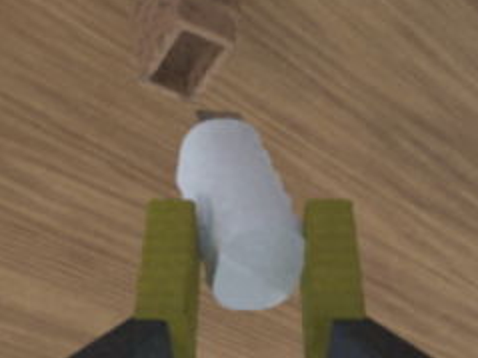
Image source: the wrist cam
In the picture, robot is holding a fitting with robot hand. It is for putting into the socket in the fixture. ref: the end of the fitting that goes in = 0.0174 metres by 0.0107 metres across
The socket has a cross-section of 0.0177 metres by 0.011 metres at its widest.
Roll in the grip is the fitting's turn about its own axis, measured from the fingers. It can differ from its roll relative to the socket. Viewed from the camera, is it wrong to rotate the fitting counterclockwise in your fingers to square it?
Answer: No
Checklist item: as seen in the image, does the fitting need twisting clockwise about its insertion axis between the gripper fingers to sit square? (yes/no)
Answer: No
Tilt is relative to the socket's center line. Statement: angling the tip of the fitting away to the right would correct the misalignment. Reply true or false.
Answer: true
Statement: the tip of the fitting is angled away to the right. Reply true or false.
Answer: false
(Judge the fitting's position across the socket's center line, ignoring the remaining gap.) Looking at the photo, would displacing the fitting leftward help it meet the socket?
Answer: Yes
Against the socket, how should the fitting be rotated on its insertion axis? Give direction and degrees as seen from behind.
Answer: Clockwise 18.5°
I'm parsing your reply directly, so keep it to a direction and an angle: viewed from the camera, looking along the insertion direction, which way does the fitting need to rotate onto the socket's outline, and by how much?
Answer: clockwise 18.5°
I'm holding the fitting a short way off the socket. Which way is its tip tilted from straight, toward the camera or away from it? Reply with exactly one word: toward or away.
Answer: away
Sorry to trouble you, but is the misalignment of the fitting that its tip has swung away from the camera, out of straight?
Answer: Yes
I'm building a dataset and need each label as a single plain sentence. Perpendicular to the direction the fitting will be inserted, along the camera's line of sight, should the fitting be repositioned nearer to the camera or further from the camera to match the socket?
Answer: It should be repositioned nearer to the camera.
